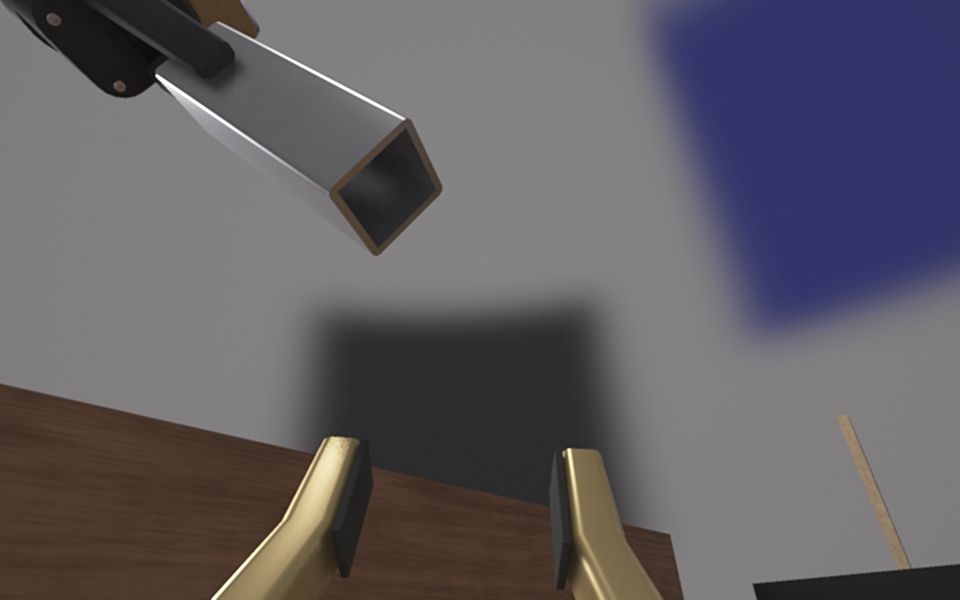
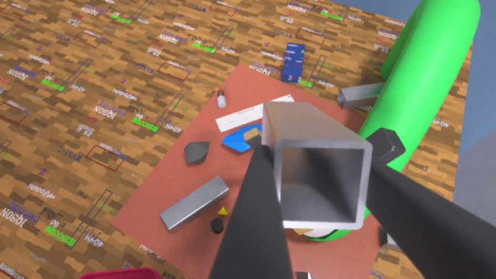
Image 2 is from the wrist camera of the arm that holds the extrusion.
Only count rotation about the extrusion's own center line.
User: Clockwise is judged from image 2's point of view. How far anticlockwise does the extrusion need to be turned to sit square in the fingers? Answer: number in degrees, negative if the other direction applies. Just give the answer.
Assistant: 0
